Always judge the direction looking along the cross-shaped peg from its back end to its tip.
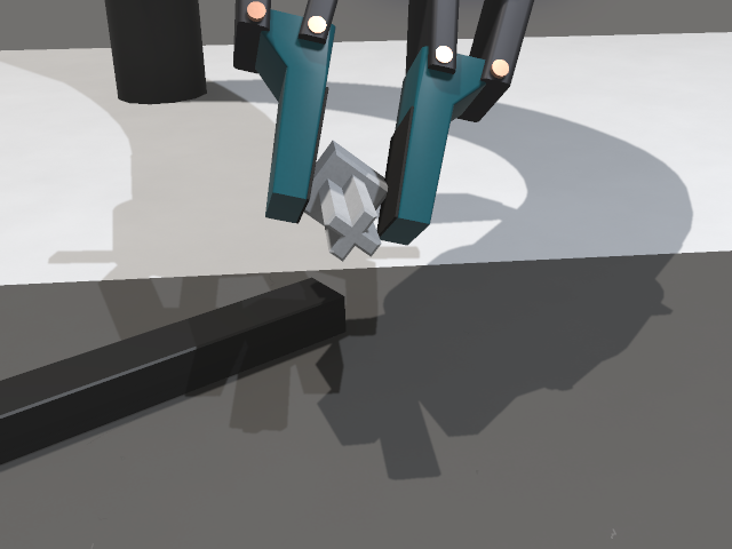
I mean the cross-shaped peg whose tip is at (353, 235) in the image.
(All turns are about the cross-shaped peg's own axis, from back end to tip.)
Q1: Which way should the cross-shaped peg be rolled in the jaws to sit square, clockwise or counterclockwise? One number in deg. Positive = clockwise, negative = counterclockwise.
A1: 24
